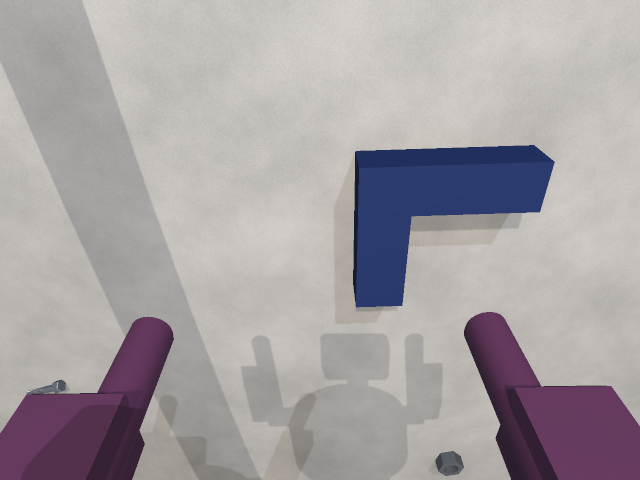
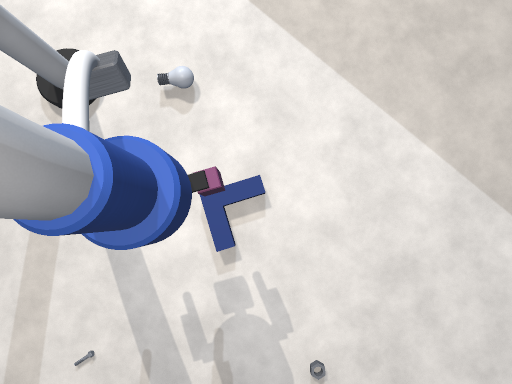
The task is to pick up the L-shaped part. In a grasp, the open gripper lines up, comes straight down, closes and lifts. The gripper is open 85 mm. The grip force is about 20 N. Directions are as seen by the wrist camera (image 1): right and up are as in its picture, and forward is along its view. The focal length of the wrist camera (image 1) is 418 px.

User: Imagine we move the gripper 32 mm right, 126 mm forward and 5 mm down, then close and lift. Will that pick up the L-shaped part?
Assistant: Yes

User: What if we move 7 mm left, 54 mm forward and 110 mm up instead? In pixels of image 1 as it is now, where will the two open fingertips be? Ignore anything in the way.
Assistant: (201, 41) and (402, 39)

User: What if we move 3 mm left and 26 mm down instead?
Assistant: (164, 419) and (454, 415)

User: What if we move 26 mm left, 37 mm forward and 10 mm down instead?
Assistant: (138, 336) and (362, 333)

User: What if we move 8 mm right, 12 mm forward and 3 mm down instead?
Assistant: (211, 333) and (476, 329)

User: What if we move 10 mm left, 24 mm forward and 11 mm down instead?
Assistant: (169, 349) and (412, 345)

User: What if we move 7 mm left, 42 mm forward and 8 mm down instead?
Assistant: (192, 329) and (409, 325)

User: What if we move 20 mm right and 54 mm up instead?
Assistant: (242, 146) and (532, 142)

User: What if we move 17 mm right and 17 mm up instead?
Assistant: (231, 274) and (522, 270)
